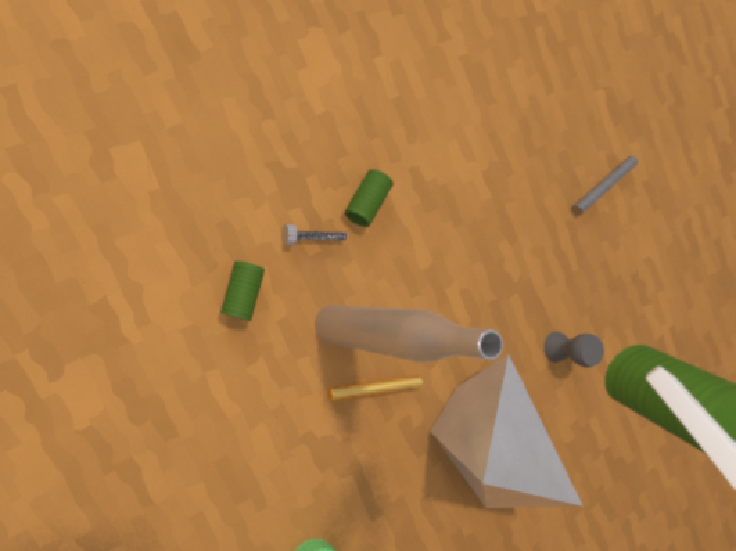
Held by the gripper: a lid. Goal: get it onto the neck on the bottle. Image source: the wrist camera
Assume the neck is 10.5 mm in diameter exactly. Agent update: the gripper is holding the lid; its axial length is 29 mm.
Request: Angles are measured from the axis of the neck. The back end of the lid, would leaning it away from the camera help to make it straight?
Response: Yes
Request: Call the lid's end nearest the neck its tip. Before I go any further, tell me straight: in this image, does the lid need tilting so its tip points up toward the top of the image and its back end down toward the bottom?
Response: No
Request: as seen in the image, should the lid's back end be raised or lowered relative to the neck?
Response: it should be raised.
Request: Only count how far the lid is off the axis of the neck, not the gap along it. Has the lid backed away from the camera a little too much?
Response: Yes
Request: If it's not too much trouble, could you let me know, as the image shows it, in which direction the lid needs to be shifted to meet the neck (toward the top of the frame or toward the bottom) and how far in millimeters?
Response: Toward the top of the frame, 2.6 mm
